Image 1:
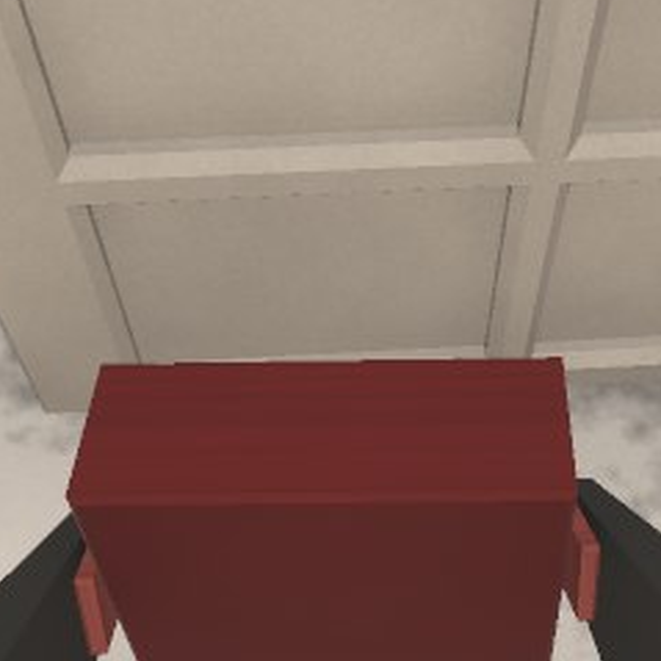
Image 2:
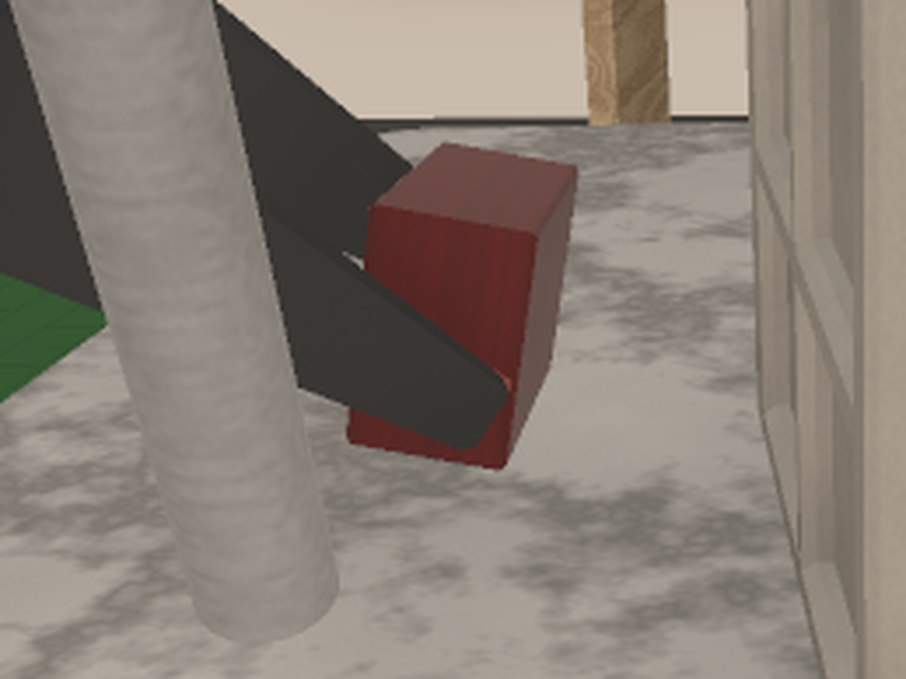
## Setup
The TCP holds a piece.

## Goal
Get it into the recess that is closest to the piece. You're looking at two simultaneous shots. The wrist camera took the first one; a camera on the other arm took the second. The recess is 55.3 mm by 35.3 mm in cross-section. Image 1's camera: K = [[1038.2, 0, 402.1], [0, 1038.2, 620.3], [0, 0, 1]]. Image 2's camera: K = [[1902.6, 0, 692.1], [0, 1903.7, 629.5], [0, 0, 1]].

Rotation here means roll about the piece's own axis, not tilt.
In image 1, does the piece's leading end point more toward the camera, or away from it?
away
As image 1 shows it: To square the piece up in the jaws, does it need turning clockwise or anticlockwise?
clockwise
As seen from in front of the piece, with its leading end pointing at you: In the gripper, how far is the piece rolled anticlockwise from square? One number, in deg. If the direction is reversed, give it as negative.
-2
